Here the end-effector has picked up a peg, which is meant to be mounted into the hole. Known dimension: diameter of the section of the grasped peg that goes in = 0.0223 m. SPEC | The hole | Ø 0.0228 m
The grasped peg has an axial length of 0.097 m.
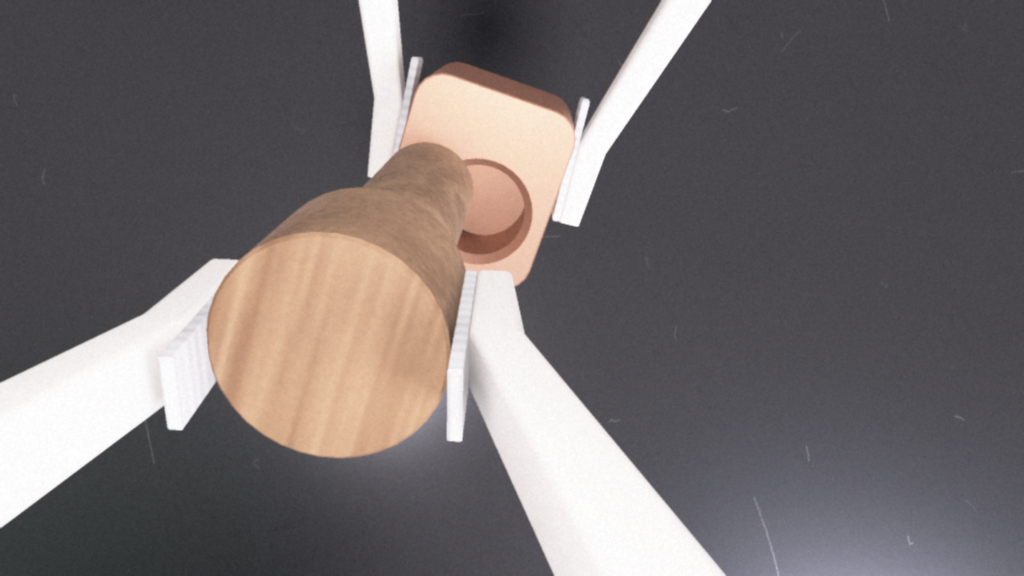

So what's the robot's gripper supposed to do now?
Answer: Shift the peg 1.18 cm right and 0.68 cm toward the bottom of the picture. Then push it straight in.
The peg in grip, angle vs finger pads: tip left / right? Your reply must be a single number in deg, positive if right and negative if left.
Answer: 1
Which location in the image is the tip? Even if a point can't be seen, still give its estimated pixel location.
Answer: [427, 187]
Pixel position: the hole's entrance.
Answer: [478, 212]
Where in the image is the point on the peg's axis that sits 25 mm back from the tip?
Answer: [412, 213]
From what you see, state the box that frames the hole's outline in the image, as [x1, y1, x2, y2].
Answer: [431, 166, 524, 256]
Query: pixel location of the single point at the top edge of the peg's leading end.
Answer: [426, 149]
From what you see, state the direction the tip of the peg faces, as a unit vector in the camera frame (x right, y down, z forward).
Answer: [0.04, -0.34, 0.94]
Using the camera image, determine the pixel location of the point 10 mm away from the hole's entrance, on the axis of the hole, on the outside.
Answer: [474, 223]
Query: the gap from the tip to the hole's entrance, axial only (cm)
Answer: 0.25
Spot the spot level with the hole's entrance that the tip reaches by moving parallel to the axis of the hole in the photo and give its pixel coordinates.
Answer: [429, 184]
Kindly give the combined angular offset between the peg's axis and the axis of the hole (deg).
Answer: 0
